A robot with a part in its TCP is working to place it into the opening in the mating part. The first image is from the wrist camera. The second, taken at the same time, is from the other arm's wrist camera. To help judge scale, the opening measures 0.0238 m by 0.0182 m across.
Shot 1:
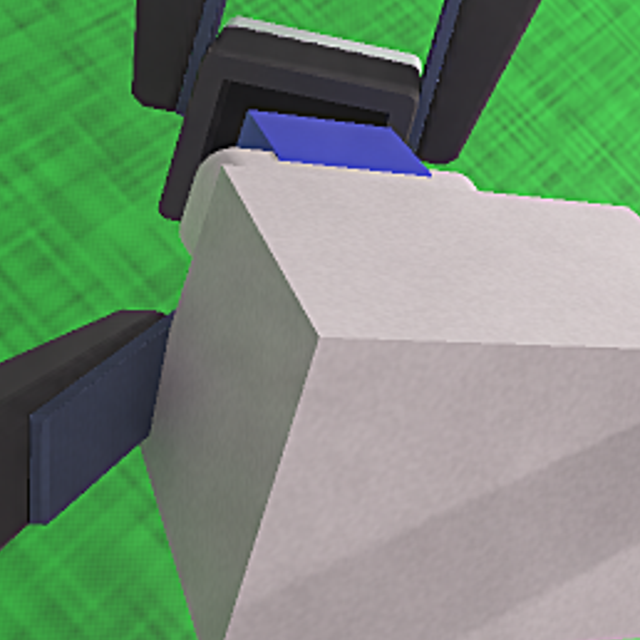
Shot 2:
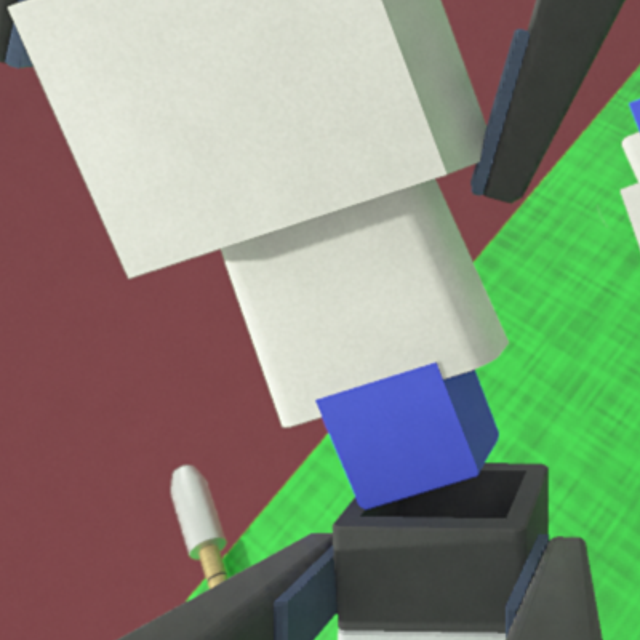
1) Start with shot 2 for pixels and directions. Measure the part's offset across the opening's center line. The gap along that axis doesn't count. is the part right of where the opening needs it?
no
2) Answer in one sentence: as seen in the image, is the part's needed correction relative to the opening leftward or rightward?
Its needed correction is rightward.
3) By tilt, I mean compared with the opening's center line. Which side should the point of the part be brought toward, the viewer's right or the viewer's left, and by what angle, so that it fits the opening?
The viewer's left, 18°
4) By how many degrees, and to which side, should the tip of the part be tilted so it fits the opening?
18° to the left
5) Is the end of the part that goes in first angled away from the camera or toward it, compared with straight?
toward
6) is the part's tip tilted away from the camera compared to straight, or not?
no
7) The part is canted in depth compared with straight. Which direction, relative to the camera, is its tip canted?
Toward the camera
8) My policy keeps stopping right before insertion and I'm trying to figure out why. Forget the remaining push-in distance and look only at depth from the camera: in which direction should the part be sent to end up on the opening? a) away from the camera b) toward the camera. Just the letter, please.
b
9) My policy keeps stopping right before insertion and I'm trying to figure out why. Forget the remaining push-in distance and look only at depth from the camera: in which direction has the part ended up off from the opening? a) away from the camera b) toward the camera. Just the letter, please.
a
